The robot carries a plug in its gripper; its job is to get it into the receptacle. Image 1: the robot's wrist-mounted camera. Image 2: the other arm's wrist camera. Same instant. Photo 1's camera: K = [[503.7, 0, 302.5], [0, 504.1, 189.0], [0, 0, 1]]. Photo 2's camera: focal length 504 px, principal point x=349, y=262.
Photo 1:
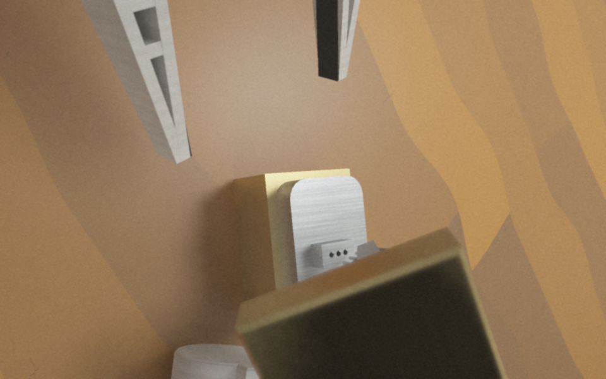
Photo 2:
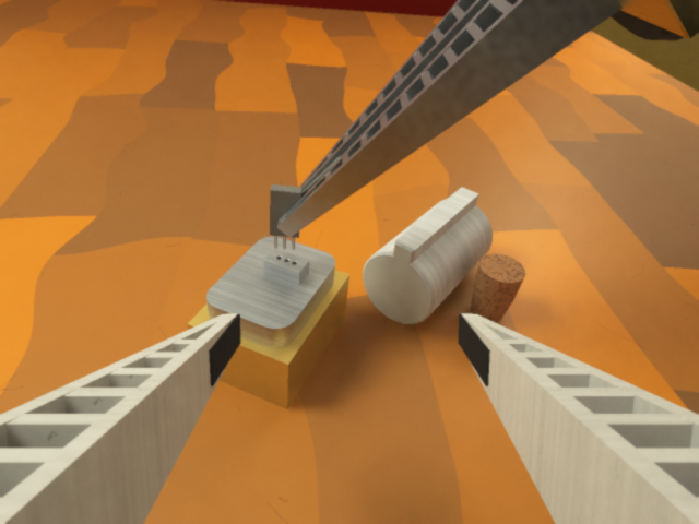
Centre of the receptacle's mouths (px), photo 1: x=338, y=253
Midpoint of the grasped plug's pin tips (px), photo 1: x=350, y=258
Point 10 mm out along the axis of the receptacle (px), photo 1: x=355, y=254
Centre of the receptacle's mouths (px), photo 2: x=286, y=260
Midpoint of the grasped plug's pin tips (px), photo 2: x=284, y=248
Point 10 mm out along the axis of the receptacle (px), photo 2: x=287, y=240
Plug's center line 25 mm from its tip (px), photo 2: x=286, y=193
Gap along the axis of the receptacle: 4.0 mm
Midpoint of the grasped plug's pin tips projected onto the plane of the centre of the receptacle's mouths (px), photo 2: x=284, y=256
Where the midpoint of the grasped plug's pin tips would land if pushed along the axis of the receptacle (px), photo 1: x=343, y=257

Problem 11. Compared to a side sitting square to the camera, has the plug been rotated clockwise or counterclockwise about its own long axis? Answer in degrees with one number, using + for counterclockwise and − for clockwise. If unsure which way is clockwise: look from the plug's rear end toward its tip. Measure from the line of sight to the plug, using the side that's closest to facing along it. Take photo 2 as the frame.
-5

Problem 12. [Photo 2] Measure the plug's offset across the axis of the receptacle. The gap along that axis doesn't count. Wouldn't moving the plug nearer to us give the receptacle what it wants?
Yes

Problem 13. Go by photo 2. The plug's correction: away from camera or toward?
Toward the camera.

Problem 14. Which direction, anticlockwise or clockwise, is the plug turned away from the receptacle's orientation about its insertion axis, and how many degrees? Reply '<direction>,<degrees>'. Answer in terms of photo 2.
anticlockwise,22

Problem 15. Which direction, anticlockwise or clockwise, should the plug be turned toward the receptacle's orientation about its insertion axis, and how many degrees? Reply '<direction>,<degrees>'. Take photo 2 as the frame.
clockwise,22

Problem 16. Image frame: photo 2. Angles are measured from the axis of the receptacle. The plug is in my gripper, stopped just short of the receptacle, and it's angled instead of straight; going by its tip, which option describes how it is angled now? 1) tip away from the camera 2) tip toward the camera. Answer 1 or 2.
2
